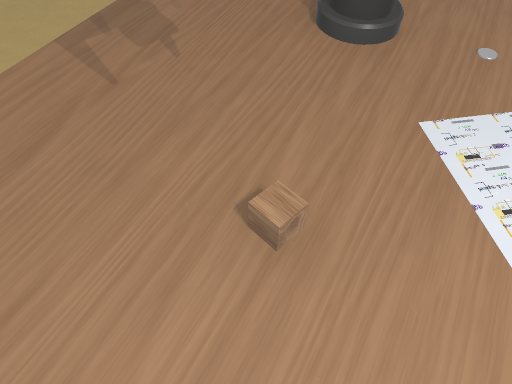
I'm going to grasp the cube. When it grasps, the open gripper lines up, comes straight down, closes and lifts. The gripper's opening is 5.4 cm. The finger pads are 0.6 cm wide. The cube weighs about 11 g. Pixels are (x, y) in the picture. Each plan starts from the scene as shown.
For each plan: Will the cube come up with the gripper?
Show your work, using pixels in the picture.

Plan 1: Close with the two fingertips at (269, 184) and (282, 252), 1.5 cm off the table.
Way in: clear.
The fingers overlap it by 1.1 cm from their tips.
Width at the pads: 3.4 cm
Once gripped, the pads press on it about 10° from head-on.
Weight: about 11 g
Center of mass: (277, 215), 0.2 cm horizontally from the middle of where it's gripped
The pads can hold that.
Answer: Yes.

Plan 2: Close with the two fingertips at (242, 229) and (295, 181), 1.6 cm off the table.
Way in: clear.
The fingers overlap it by 1.1 cm from their tips.
Width at the pads: 2.6 cm
Once gripped, the pads press on it about 5° from head-on.
Weight: about 11 g
Center of mass: (277, 215), 0.8 cm horizontally from the middle of where it's gripped
The pads can hold that.
Answer: Yes.
